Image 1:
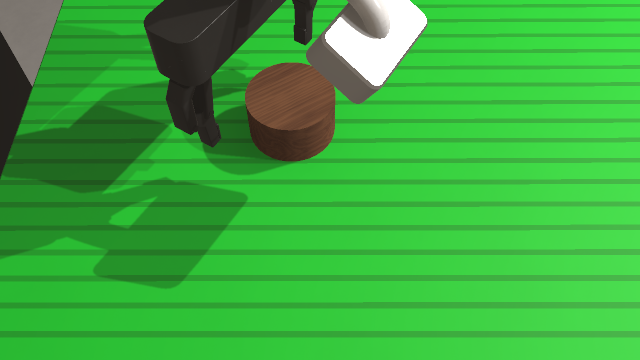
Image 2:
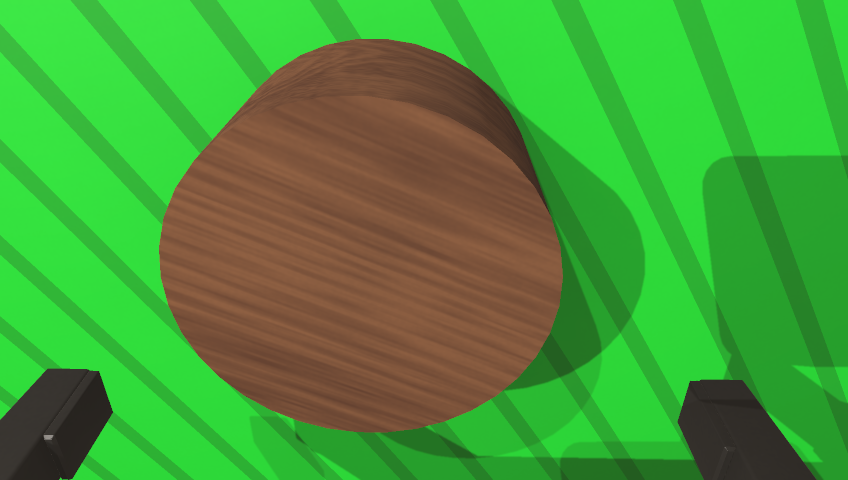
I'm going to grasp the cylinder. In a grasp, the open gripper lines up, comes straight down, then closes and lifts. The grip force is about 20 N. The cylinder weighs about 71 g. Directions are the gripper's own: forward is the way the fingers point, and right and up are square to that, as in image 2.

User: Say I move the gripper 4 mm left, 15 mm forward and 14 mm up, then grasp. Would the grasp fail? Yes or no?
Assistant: No

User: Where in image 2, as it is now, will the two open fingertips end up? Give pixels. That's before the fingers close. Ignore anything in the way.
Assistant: [106, 281] and [652, 290]
